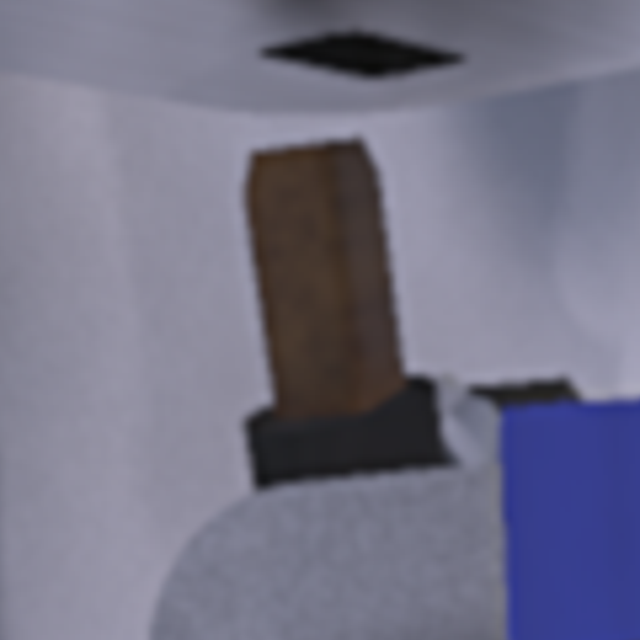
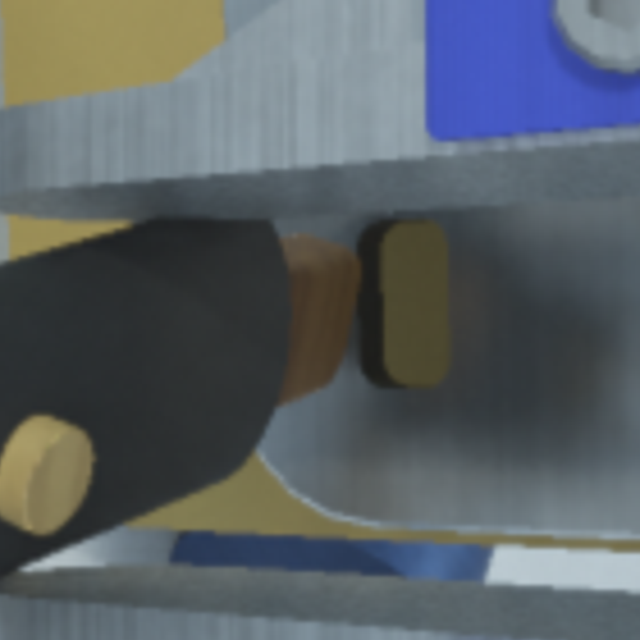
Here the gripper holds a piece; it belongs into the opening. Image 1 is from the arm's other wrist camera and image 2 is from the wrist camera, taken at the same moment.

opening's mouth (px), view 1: (365, 56)
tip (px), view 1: (308, 143)
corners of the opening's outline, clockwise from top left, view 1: (241, 53), (353, 26), (480, 59), (374, 82)
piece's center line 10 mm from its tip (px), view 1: (336, 354)
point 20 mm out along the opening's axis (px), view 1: (395, 491)
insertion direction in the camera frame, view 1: [-0.07, -0.99, -0.13]
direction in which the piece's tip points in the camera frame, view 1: [-0.13, -0.95, -0.28]
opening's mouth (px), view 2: (402, 304)
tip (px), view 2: (325, 306)
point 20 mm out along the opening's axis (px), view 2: (238, 309)
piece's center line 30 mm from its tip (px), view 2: (23, 415)
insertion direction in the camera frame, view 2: [0.58, -0.06, 0.81]
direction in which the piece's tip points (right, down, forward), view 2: [0.60, -0.22, 0.77]
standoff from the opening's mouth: 3.4 mm
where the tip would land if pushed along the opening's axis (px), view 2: (350, 305)
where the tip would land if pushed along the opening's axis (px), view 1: (302, 70)
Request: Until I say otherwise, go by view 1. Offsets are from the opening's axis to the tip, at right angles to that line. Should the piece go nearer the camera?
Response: Yes
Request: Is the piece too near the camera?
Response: No
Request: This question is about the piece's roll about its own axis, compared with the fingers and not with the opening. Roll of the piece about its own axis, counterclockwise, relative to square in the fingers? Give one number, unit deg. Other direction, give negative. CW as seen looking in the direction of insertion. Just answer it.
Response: -20
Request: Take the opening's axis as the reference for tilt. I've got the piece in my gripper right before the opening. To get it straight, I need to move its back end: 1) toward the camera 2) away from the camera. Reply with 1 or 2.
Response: 1
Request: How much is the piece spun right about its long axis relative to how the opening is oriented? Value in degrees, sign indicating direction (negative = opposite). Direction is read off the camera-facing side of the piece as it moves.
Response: 19
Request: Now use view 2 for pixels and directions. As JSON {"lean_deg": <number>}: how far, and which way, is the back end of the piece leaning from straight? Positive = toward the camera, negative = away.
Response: {"lean_deg": -2}
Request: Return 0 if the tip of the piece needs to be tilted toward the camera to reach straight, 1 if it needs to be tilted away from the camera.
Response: 1
